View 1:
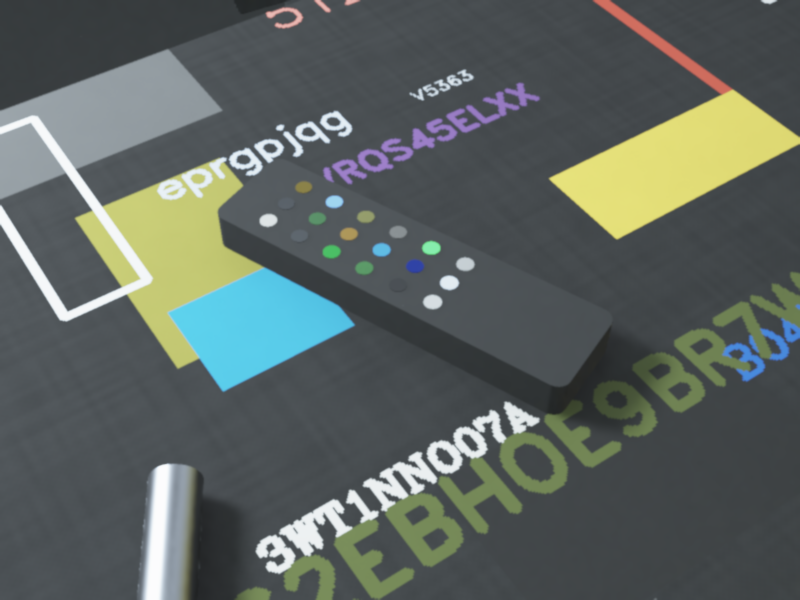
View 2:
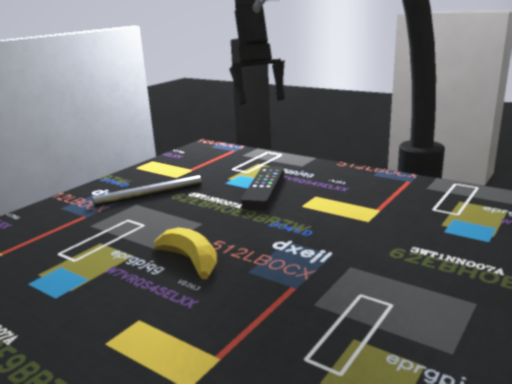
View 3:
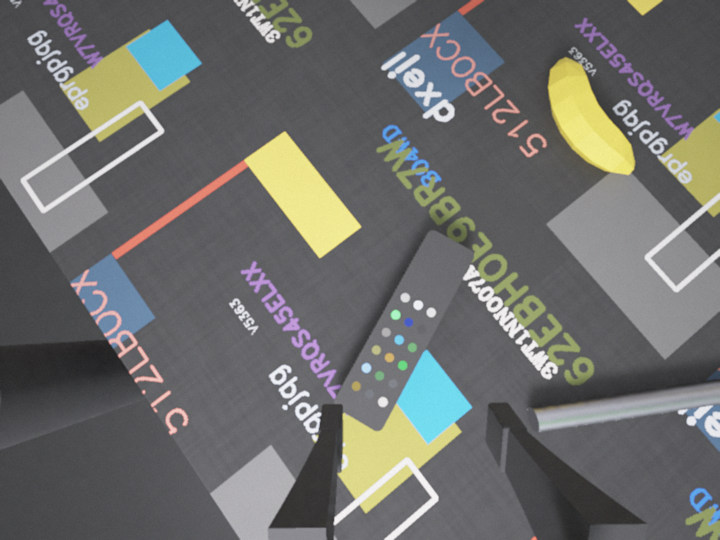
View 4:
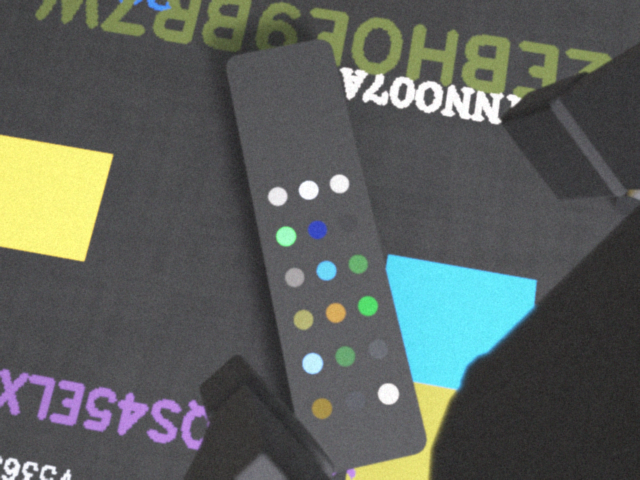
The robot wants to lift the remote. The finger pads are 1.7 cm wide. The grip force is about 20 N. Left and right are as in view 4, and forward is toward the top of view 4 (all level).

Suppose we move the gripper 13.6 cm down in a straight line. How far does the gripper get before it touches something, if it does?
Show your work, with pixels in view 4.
Path of the gripper's tip: [407, 273] to [362, 348]
Height above the table: 15.0 cm to 1.4 cm
After 13.0 cm, a finger hits the remote at [300, 440].
Answer: About 13.0 cm
